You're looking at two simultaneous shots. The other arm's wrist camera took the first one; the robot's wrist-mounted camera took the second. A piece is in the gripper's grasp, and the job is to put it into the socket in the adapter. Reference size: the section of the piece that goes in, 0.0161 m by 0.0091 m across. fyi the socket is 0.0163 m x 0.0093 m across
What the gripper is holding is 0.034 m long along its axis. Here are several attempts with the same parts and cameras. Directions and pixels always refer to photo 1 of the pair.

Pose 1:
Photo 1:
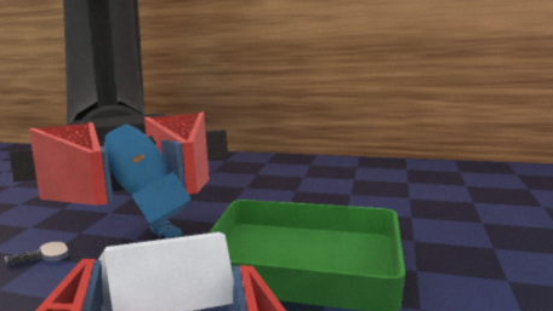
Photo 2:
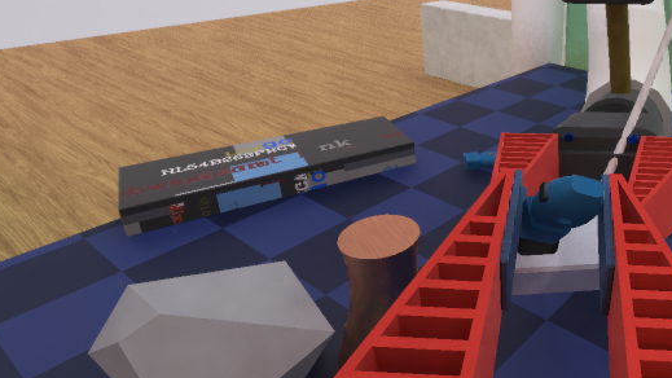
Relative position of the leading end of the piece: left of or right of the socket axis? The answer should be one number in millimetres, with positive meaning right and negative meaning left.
0

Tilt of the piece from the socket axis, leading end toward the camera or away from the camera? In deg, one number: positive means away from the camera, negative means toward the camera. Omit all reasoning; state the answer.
-1.0

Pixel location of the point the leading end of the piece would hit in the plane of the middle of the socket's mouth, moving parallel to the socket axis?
(175, 244)

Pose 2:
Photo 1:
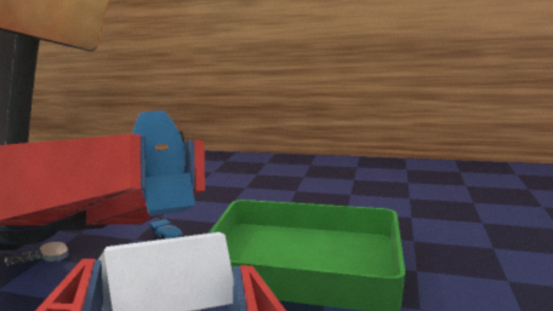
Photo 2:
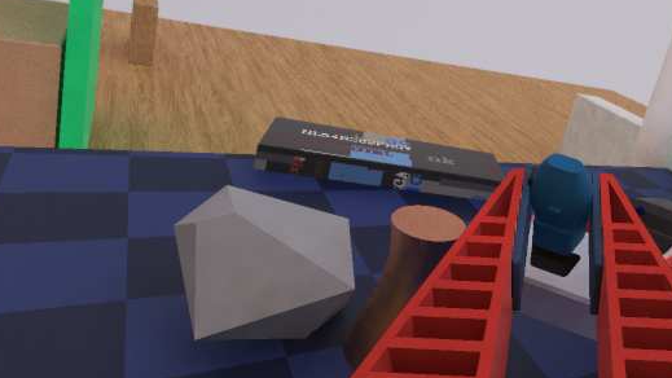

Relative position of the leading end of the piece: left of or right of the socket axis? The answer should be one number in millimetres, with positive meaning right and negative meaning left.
0

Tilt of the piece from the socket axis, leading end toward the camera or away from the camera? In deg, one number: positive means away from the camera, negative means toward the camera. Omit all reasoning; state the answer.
0.1

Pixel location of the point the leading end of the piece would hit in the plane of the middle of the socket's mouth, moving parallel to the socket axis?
(175, 244)

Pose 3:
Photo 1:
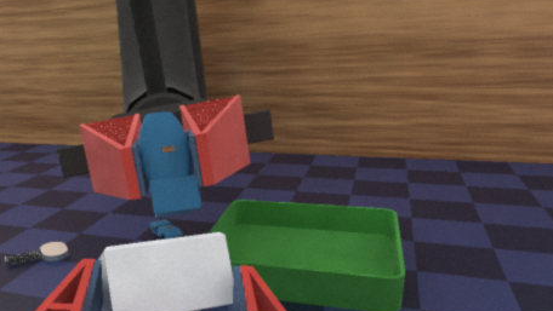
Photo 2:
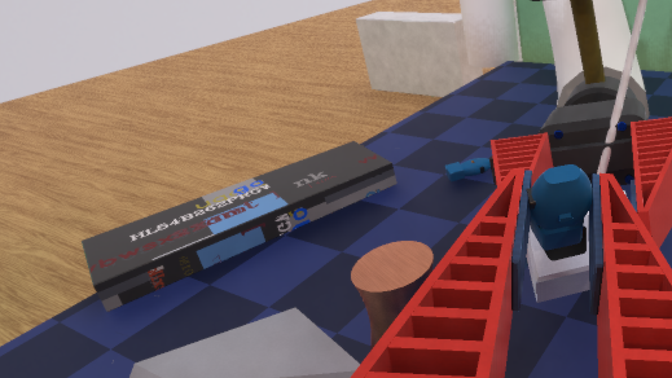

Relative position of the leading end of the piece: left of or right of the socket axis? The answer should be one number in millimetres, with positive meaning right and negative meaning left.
2

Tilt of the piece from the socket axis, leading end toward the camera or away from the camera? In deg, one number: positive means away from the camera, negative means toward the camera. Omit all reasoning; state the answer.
2.4

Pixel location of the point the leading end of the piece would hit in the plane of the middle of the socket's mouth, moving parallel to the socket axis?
(181, 244)

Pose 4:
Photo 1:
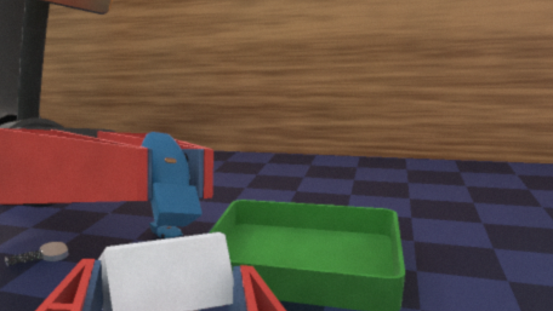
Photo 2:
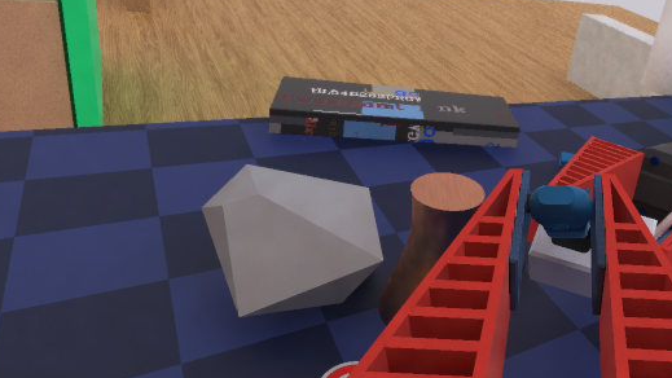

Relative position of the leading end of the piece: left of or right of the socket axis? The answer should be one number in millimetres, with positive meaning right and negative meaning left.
2

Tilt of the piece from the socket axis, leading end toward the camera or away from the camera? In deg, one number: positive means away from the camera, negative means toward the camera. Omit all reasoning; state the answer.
-16.3

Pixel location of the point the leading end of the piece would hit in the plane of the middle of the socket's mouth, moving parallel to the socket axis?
(180, 244)

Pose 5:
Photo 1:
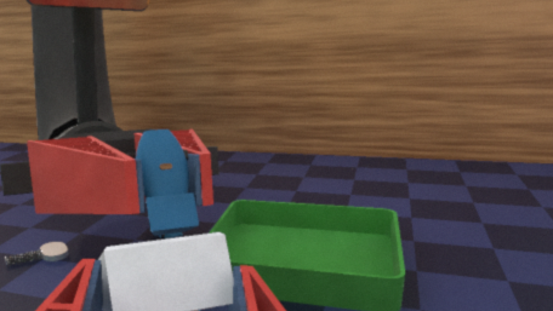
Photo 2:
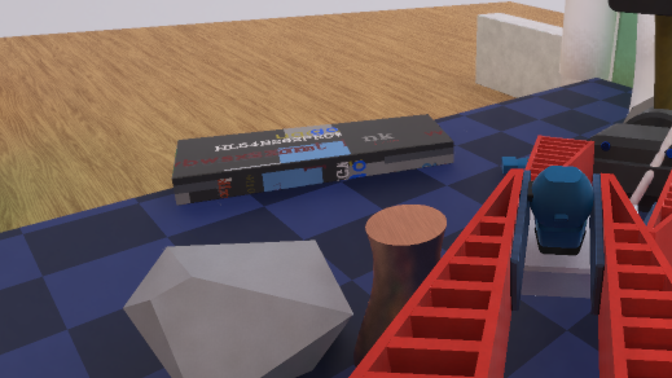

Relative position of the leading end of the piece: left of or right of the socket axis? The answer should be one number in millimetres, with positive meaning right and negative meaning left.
0

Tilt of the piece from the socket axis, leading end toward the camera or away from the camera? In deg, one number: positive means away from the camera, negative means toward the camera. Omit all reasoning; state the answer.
-0.1

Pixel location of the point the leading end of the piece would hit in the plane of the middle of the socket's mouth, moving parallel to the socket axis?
(175, 244)
